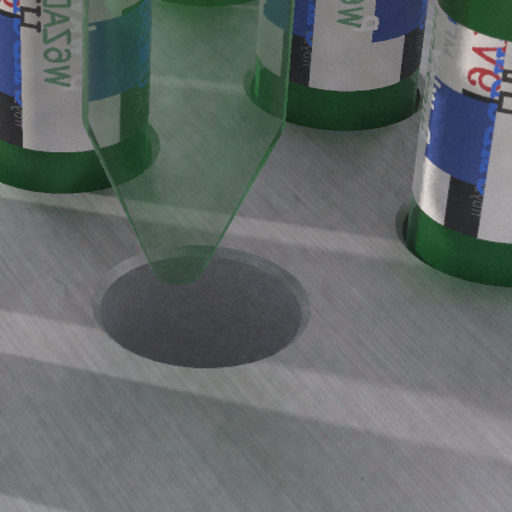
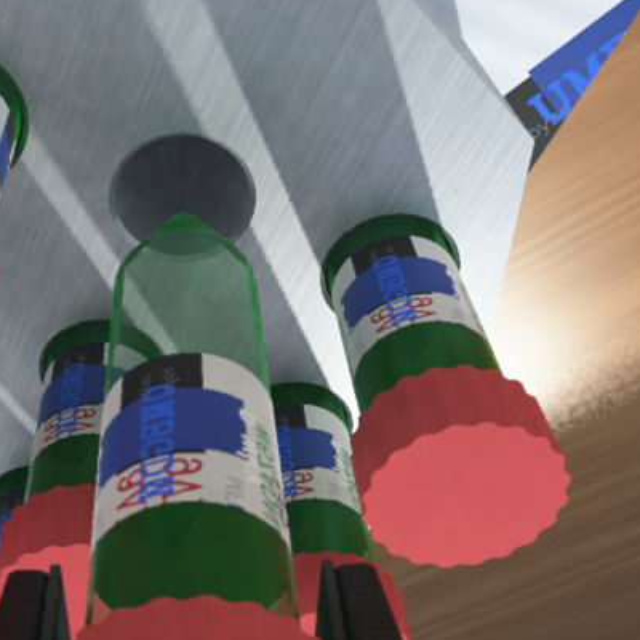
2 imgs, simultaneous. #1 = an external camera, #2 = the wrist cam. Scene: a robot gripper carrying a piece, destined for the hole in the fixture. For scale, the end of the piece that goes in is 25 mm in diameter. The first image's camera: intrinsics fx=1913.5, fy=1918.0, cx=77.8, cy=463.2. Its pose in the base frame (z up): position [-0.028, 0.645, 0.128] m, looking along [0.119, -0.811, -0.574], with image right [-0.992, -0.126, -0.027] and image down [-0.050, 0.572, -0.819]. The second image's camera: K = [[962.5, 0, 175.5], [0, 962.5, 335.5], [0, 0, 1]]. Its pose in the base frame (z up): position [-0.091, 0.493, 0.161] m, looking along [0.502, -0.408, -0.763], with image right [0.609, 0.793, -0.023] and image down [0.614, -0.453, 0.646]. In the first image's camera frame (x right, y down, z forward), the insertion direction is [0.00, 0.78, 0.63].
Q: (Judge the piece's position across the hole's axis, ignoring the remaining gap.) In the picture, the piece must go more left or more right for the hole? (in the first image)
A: More right
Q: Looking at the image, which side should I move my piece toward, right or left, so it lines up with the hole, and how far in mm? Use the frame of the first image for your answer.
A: Right, 3.2 mm
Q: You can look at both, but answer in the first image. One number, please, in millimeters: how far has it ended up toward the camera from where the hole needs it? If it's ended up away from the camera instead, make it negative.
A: -2.4 mm
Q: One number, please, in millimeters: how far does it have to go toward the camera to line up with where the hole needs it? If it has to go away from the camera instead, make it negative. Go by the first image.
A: +2.4 mm
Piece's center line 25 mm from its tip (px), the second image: [185, 300]
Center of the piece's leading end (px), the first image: [177, 272]
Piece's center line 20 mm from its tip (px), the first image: [182, 135]
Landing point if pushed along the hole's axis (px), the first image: [176, 292]
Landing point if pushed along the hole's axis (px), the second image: [183, 218]
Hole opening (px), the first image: [200, 303]
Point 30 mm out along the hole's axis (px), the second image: [184, 286]
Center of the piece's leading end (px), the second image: [184, 226]
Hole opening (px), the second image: [182, 200]
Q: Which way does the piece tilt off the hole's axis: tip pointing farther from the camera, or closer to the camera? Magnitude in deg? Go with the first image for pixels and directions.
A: 0 degrees
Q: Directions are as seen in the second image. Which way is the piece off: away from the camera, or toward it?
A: away
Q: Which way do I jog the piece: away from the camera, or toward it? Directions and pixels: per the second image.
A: toward
